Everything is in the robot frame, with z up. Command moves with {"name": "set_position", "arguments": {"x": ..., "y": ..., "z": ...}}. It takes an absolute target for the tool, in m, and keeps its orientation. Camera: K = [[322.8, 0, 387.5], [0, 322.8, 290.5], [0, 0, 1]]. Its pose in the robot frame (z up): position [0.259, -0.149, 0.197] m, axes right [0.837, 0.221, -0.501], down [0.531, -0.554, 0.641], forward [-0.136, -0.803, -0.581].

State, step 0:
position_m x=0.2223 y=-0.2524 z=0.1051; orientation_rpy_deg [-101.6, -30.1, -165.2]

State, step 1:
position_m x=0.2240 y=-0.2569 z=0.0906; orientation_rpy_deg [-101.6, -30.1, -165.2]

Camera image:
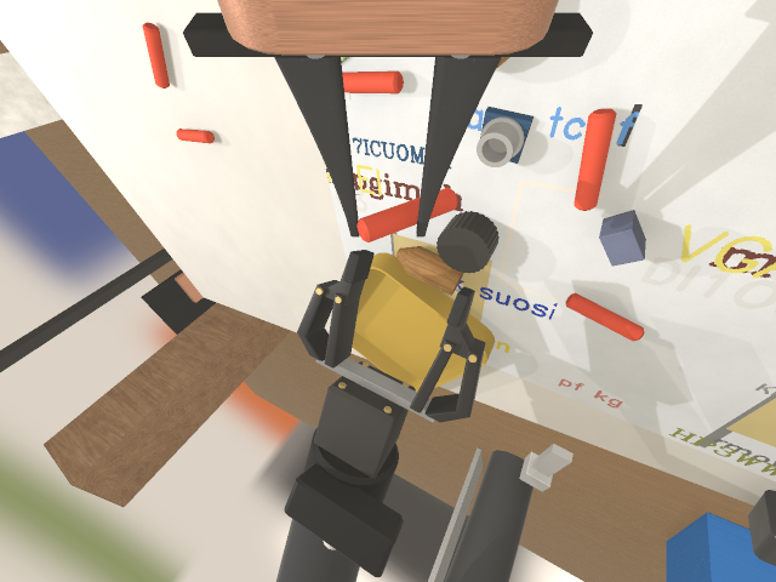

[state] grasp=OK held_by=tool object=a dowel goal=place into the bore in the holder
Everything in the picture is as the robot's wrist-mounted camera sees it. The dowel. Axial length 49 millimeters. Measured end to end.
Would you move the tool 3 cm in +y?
{"name": "set_position", "arguments": {"x": 0.2240, "y": -0.2269, "z": 0.0906}}
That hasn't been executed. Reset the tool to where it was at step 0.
{"name": "set_position", "arguments": {"x": 0.2223, "y": -0.2524, "z": 0.1051}}
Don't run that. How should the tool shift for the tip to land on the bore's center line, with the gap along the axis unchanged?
{"name": "set_position", "arguments": {"x": 0.2284, "y": -0.2565, "z": 0.0905}}
